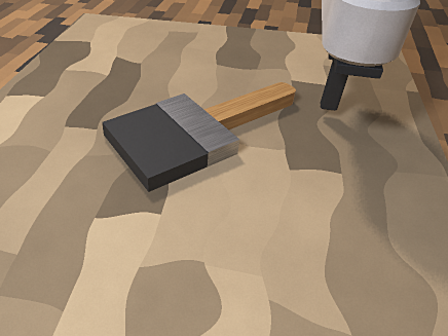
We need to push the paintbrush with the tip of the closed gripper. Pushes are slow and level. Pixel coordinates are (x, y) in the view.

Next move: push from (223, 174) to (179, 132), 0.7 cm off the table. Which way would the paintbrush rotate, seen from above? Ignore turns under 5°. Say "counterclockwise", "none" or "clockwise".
clockwise
